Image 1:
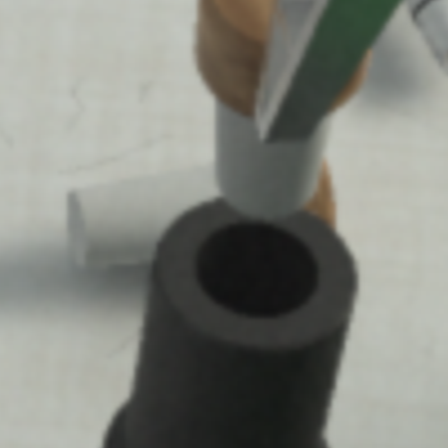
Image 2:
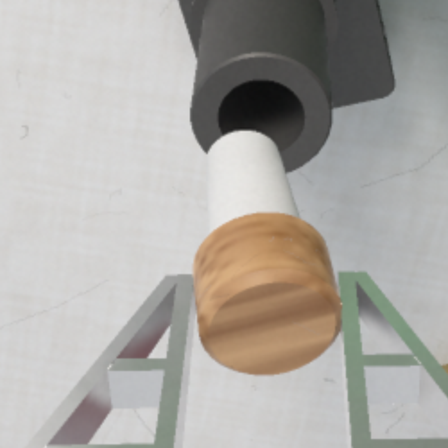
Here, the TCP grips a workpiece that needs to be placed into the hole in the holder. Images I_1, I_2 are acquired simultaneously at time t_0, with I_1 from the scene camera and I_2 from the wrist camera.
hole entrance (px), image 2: (261, 118)
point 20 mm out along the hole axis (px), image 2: (259, 198)
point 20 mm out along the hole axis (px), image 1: (284, 129)
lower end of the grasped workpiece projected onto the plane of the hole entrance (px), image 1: (251, 251)
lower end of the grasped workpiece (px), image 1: (266, 175)
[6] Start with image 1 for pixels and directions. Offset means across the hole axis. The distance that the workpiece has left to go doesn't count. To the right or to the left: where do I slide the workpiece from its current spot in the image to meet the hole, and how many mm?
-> To the right, 0.8 mm
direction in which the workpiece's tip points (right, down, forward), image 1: [0.04, 0.49, 0.87]
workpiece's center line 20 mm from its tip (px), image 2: (261, 264)
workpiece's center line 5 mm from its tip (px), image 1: (270, 145)
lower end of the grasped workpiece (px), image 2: (242, 161)
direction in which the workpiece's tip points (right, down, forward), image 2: [-0.15, -0.56, 0.81]
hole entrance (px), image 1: (256, 269)
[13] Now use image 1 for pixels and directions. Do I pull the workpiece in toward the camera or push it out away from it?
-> Pull it in toward the camera, 2.1 mm.
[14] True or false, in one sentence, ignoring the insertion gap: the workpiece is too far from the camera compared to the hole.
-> True, it is too far from the camera.
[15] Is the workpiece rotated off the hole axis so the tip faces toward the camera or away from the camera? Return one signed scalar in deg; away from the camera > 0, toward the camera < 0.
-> 8.6
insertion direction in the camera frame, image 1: [-0.04, 0.61, 0.79]
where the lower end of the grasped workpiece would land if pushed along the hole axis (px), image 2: (245, 119)
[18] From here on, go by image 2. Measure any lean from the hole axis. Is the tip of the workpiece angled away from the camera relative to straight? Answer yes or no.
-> no
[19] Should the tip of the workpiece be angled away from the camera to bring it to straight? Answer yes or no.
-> yes
